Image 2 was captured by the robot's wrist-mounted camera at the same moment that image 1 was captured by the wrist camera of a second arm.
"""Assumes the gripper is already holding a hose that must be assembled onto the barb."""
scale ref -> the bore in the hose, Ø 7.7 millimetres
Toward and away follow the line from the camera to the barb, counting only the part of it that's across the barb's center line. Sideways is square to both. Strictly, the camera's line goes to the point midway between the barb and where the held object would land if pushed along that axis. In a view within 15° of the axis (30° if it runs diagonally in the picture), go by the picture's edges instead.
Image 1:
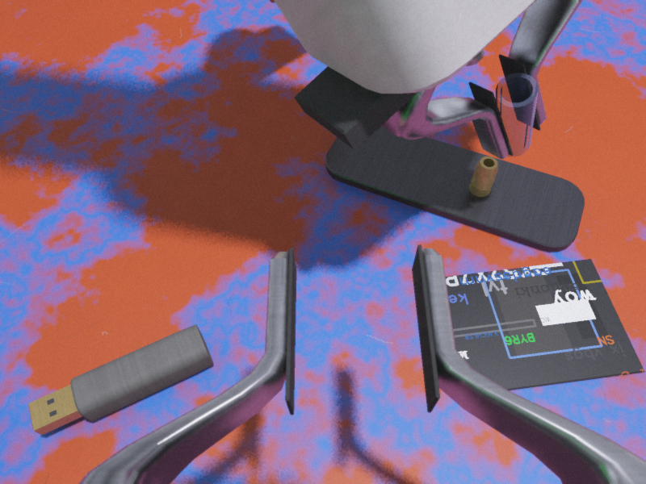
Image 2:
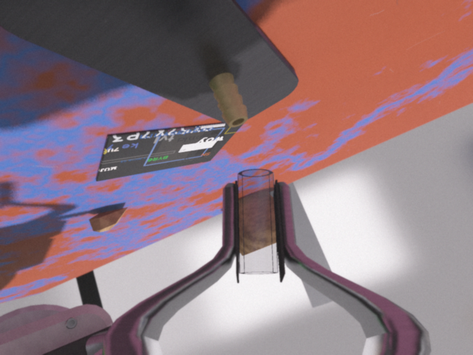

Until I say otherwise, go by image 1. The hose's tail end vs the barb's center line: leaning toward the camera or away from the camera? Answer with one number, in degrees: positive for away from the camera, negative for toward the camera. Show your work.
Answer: If it were straight, the hose would be seen about 47° from end-on
It's seen about 29° from end-on
Its tail end leans 47 - 29 = 18° toward the camera, so its leading end points away from the camera
=> -18
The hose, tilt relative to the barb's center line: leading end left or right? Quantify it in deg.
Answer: right, 8°
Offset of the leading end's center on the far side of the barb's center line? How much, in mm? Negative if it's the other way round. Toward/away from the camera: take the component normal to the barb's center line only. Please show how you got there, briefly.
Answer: Image 1: leading end at [512, 142], barb at [488, 162]
Image 2: leading end at [255, 173], barb at [238, 121]
Let g be the gap along the axis, d the offset away from image 1's camera, and s the offset to the right in image 1
s ≈ 4.6 mm
In image 1 it looks 7.7 mm out along the axis: 0.69 g + 0.72 d - 0.01 s = 7.7
In image 2 it looks 15.0 mm out along the axis: 0.92 g - 0.13 d + 0.36 s = 15.0
Solving: g = 14.1 mm, d = -2.8 mm
=> -2.8
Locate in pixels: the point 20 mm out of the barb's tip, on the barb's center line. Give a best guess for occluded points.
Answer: [504, 117]
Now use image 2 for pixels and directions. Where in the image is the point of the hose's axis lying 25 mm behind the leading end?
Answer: [258, 264]
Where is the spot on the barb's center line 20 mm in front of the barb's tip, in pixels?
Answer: [265, 187]
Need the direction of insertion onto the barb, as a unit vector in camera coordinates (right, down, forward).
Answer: [-0.36, -0.90, 0.23]
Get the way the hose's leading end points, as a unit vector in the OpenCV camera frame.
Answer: [-0.02, -0.97, 0.22]
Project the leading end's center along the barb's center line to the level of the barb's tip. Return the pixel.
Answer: [237, 129]
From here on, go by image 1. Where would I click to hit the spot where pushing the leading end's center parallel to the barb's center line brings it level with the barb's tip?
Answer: [500, 172]
